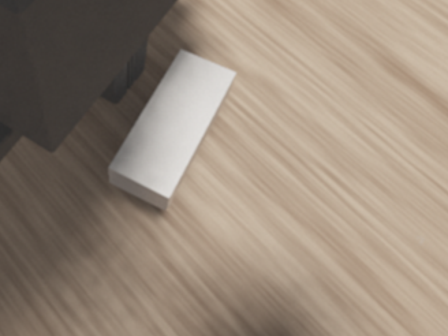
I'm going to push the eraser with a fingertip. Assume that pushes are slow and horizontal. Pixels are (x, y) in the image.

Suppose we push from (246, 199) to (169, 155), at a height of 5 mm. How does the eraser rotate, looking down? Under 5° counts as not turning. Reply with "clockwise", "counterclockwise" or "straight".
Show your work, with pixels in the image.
In the image, it goes mostly left.
The center of mass is at (174, 126).
The push's line passes below the center of mass.
Pushing left, below the center of mass, turns it clockwise.
Answer: clockwise
